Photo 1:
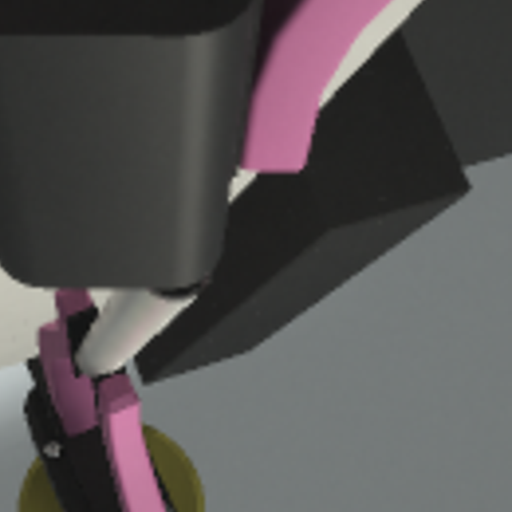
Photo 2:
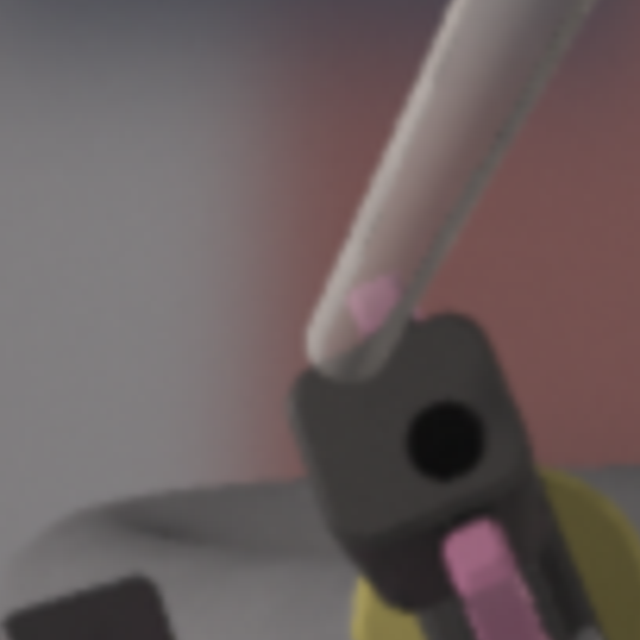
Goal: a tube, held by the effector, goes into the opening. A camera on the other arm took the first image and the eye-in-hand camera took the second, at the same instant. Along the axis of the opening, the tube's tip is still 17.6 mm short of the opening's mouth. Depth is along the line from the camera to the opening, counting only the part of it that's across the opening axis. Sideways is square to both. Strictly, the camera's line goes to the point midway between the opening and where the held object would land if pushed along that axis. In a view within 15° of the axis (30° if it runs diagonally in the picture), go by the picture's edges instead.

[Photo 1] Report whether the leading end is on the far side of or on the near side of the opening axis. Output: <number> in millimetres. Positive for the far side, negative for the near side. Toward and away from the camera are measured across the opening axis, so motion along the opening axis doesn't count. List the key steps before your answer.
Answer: Photo 1: leading end at [174, 262], opening at [76, 152]
Photo 2: leading end at [348, 341], opening at [446, 440]
Let g be the gap along the axis, d the offset away from photo 1's camera, and s the offset to the right in photo 1
s ≈ 12.3 mm
In photo 1 it looks 15.8 mm out along the axis: 0.49 g - 0.87 d + 0.07 s = 15.8
In photo 2 it looks -7.0 mm across the axis (right is positive): 1.0 d + 0.03 s = -7.0
Solving: g = 17.4 mm, d = -7.4 mm
So: -7.4

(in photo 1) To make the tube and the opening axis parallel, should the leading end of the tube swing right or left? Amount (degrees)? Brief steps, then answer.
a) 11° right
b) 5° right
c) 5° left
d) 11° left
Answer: Leading end at [174, 262]
50 mm back along its center line: [137, 308]
If it were straight, that would be at [167, 382]
The difference has a component of 27.8 px left
At about 5.87 px/mm, that's 27.8 / 5.87 = 4.7 mm
Its tail end leans asin(4.7 / 50) = 5° that way, so its leading end points right
So: c

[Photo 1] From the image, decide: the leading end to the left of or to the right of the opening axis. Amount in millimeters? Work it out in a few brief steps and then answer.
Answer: Leading end at [174, 262], opening at [76, 152]
Gap along the axis ≈ 17.6 mm
Pushed straight in, it lands at [178, 203]
Its miss has a component of 100.7 px right
Scale that way ≈ 8.17 px/mm
Offset = 100.7 / 8.17 = 12.3 mm
So: 12.3 mm right

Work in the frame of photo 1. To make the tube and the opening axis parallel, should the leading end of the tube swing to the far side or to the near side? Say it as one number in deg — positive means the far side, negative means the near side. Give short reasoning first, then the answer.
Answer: Leading end at [174, 262]
50 mm back along its center line: [137, 308]
If it were straight, that would be at [167, 382]
The difference has a component of 71.0 px to the far side
At about 5.53 px/mm, that's 71.0 / 5.53 = 12.8 mm
Its tail end leans asin(12.8 / 50) = 15° that way, so its leading end points to the near side
So: +15
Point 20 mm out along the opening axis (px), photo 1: [83, 222]
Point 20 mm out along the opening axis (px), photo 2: [431, 402]
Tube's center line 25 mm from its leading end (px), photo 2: [378, 282]
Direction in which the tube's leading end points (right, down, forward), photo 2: [-0.28, 0.43, 0.86]
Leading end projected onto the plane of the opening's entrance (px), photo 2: [366, 377]
